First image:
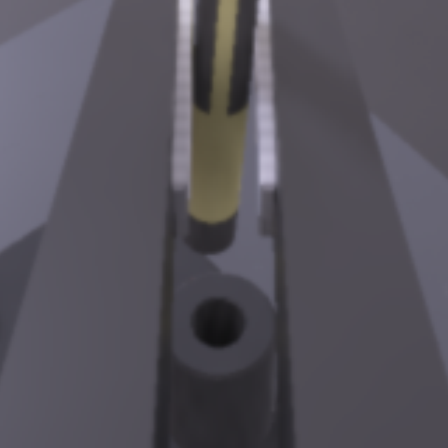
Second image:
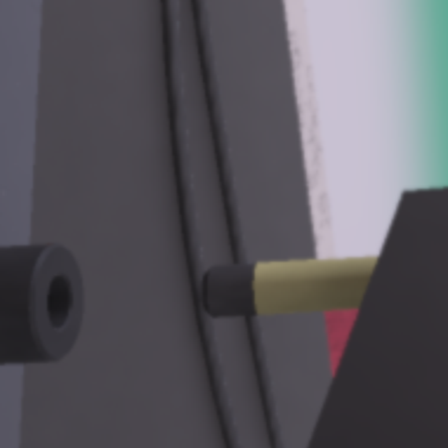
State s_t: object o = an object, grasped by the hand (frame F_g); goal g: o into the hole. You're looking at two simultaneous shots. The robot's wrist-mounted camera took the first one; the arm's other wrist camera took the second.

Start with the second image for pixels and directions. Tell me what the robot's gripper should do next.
Tilt the object's back end 5 degrees toward the camera, pivoting on its tip. Move the object 1.2 mm away from the camera. Then guide it straight in.
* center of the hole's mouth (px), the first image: (218, 322)
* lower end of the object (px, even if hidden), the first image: (207, 237)
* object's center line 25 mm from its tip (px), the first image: (224, 40)
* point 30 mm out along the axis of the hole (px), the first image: (217, 130)
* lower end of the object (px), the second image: (205, 292)
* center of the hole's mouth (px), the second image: (60, 301)
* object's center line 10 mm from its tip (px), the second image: (306, 285)
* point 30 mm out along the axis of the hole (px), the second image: (350, 284)
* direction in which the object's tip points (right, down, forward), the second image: [-1.00, 0.06, 0.00]
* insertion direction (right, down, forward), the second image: [-0.99, 0.08, 0.09]
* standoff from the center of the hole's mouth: 15.6 mm
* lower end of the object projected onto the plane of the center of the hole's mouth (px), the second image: (54, 301)
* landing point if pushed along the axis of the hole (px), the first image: (209, 329)

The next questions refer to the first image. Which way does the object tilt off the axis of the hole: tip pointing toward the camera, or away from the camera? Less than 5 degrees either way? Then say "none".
none
